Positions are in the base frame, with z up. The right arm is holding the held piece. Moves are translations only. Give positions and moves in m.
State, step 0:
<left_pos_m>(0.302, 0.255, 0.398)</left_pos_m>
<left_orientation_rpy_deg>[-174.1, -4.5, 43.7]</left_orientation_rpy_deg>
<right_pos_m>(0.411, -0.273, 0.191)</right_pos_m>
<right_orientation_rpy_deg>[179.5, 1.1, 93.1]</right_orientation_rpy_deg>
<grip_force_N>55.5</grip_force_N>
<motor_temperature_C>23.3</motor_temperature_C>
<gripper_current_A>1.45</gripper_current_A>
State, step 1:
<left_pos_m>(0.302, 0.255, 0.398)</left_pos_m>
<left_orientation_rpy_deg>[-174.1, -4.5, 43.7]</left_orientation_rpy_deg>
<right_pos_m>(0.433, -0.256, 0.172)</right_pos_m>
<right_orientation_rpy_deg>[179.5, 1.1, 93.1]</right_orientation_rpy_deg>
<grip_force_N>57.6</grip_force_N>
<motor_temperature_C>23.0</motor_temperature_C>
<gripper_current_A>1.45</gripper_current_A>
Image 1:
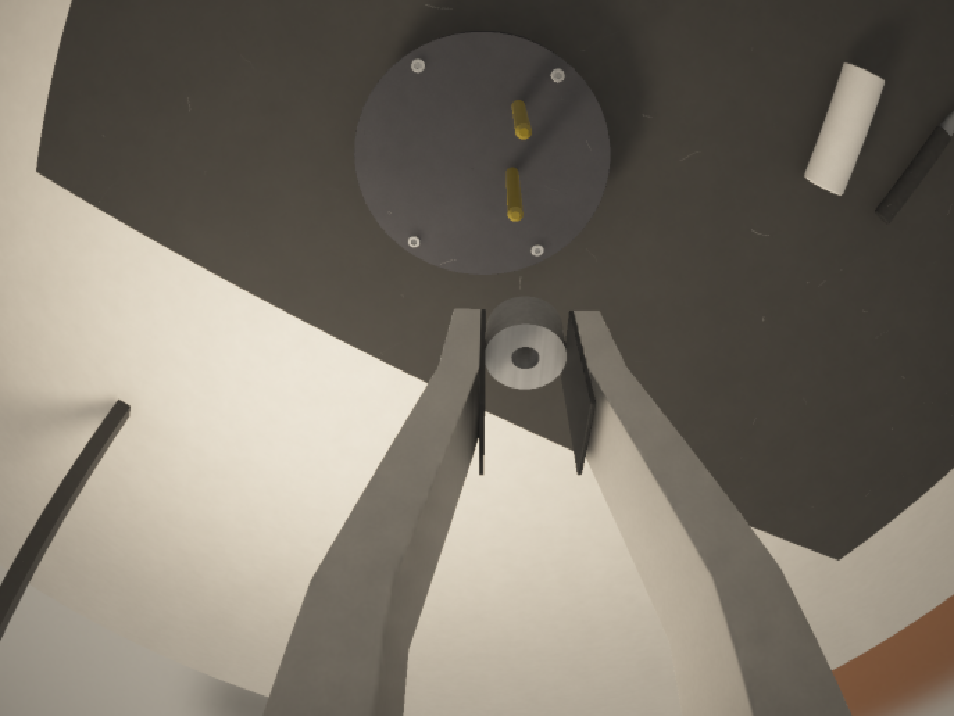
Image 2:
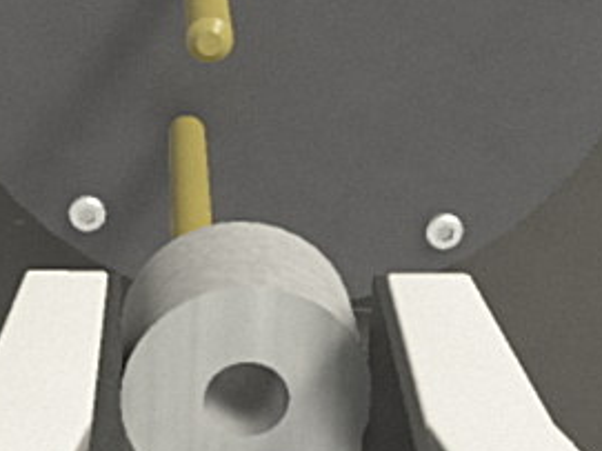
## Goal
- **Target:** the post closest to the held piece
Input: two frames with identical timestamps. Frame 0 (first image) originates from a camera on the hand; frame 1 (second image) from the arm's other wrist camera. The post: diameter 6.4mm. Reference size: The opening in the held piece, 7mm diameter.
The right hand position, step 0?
(0.411, -0.273, 0.191)
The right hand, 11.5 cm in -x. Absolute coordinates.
(0.318, -0.256, 0.172)
